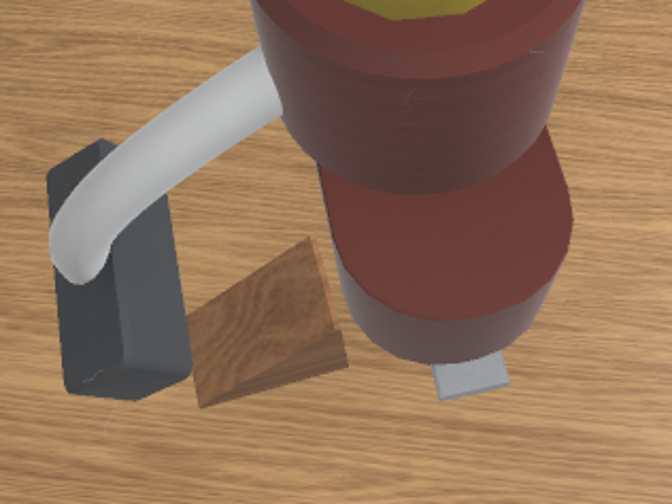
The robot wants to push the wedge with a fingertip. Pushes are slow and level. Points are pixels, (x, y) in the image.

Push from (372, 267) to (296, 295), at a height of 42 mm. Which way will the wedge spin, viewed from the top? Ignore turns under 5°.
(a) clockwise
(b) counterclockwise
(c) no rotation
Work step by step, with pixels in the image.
In the image, it goes mostly left.
The center of mass is at (281, 324). Projected to the push's height, it's at (272, 302).
The push's line passes through the center of mass.
Pushing left, through the center of mass, slides it with almost no turn.
Answer: c
